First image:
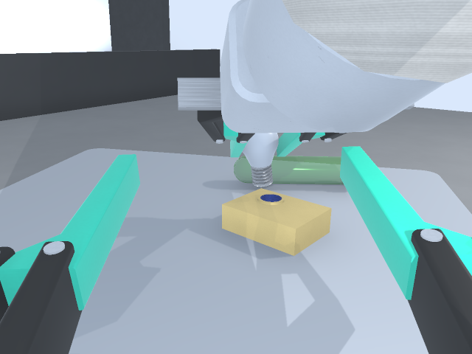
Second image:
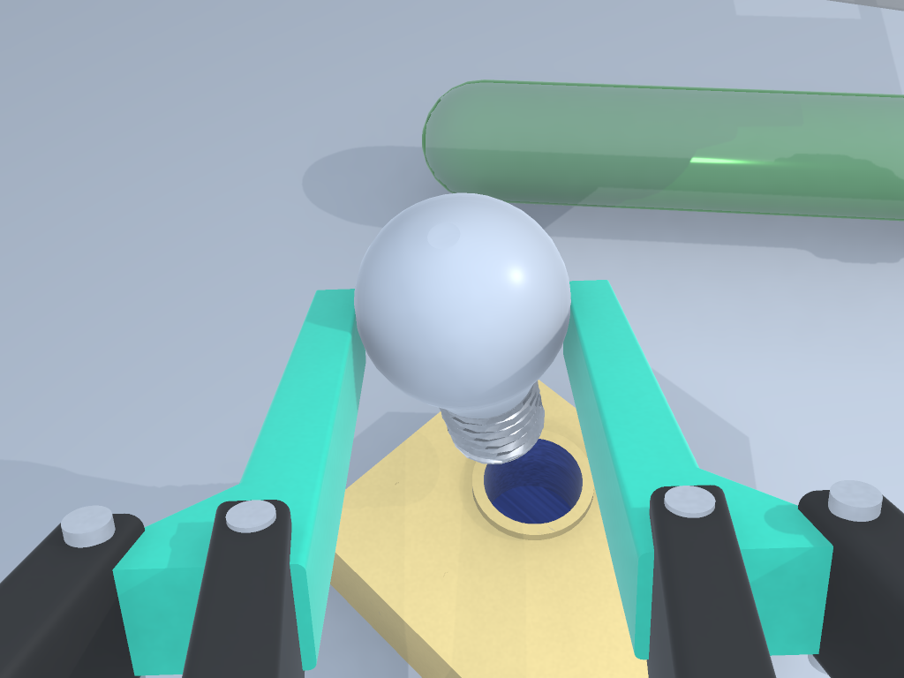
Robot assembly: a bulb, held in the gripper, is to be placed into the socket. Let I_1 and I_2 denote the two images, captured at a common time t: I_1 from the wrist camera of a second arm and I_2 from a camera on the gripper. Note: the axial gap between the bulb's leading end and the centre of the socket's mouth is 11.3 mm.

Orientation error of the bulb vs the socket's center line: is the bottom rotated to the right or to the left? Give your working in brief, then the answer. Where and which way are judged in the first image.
Bottom at (262, 182)
30 mm back along its center line: (259, 147)
If it were straight, that would be at (264, 146)
The difference has a component of 4.6 px to the left
At about 1.28 px/mm, that's 4.6 / 1.28 = 3.6 mm
Its top leans asin(3.6 / 30) = 7° that way, so its bottom points to the right
Answer: right

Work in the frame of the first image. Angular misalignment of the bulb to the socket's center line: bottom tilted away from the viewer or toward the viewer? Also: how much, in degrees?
away, 6°

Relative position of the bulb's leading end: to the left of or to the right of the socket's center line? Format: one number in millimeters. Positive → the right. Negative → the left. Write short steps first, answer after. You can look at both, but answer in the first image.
Bottom at (262, 182), socket at (271, 197)
Gap along the axis ≈ 11.3 mm
Pushed straight in, it lands at (262, 196)
Its miss has a component of 8.8 px to the left
Scale that way ≈ 1.24 px/mm
Offset = 8.8 / 1.24 = 7.1 mm
Answer: -7.1

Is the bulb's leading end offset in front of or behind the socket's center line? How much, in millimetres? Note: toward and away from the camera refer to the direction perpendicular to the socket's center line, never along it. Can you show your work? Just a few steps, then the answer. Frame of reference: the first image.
The first image: bottom at (262, 182), socket at (271, 197)
The second image: bottom at (496, 422), socket at (533, 479)
Let g be the gap along the axis, d the offset away from the first image's camera, and s the offset to the right in the first image
s ≈ -7.1 mm
In the first image it looks 11.8 mm out along the axis: 0.94 g + 0.35 d = 11.8
In the second image it looks 9.3 mm out along the axis: 0.51 g + 0.86 d - 0.07 s = 9.3
Solving: g = 11.2 mm, d = 3.6 mm
Answer: behind, 3.6 mm
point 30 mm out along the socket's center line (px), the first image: (272, 162)
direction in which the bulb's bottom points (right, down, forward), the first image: [0.12, 0.91, 0.39]
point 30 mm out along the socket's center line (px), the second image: (538, 379)
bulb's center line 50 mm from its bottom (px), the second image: (445, 242)
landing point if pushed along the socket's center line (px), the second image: (496, 457)
